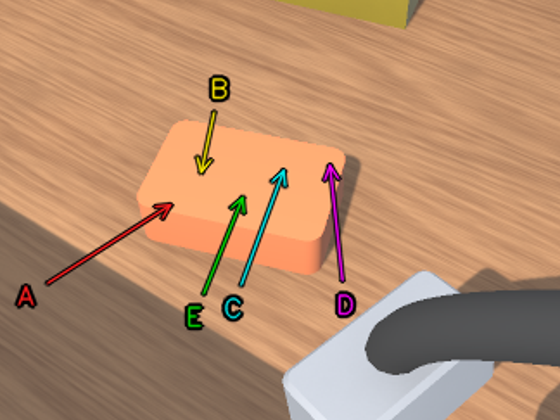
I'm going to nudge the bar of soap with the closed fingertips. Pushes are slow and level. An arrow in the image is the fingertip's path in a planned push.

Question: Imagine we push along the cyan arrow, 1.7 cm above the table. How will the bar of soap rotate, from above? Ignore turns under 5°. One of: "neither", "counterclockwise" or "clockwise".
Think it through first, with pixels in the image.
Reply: The push goes from (241, 285) to (283, 170).
In the image, it goes mostly up.
The center of mass is at (244, 194). Projected to the push's height, it's at (243, 188).
The push's line passes right of the center of mass.
Pushing up, right of the center of mass, turns it counterclockwise.
Answer: counterclockwise
